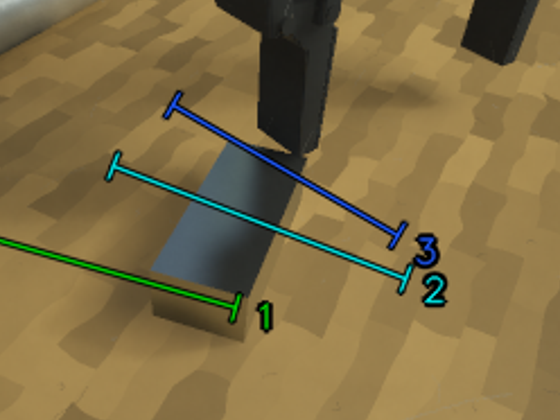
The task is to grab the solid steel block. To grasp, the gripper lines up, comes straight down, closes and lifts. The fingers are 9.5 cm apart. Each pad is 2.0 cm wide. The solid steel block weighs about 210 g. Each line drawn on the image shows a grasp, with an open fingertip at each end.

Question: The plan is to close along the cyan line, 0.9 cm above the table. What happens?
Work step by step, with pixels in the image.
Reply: Open fingertips: [113, 166] and [405, 278]
Way in: clear.
The fingers overlap it by 0.9 cm from their tips.
Width at the pads: 2.7 cm
Once gripped, the pads press on it head-on.
Weight: about 210 g
Center of mass: [235, 230], 0.7 cm horizontally from the middle of where it's gripped
The pads can hold that.
Answer: It's held firmly, and lifts cleanly.
